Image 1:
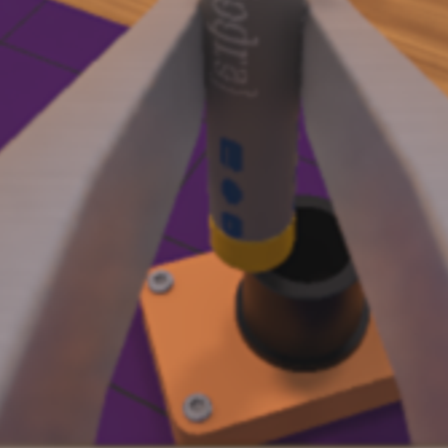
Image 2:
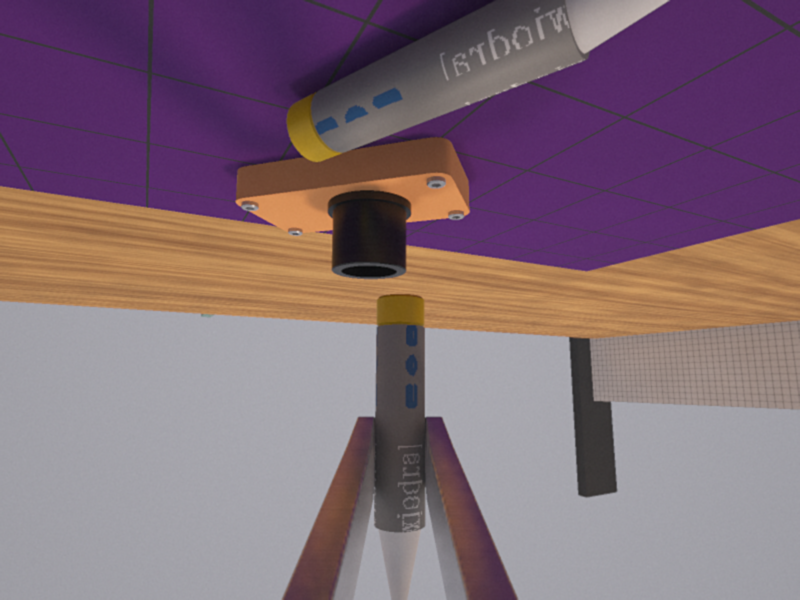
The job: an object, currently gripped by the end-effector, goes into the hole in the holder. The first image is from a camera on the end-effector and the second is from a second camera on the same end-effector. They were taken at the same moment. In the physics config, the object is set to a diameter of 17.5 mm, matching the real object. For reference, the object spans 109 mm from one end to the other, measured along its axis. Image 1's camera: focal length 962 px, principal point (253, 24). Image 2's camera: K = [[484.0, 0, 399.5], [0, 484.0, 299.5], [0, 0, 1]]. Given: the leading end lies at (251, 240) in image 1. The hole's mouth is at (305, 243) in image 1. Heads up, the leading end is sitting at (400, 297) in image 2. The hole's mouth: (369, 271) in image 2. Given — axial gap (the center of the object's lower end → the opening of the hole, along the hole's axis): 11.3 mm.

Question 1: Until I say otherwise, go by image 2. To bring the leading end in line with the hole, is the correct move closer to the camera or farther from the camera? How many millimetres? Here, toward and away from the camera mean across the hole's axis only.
farther, 8.1 mm
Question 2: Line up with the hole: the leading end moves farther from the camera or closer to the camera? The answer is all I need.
farther
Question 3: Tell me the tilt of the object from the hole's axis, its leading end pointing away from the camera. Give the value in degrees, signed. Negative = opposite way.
0
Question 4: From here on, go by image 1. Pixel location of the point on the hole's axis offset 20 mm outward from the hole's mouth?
(309, 184)
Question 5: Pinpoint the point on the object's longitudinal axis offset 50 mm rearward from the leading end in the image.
(252, 65)
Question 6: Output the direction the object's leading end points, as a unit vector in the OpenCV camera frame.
[0.00, 0.77, 0.64]
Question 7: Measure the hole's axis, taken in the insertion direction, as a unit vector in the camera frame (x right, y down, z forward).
[0.00, 0.77, 0.64]
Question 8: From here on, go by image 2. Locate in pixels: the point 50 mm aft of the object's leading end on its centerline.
(400, 439)
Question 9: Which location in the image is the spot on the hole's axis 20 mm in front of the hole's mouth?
(368, 323)
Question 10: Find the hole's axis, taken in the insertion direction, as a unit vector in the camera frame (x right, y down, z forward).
[0.00, -0.99, 0.16]
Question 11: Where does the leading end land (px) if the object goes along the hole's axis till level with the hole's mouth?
(400, 267)
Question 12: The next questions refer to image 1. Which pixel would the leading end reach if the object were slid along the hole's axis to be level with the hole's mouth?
(251, 272)
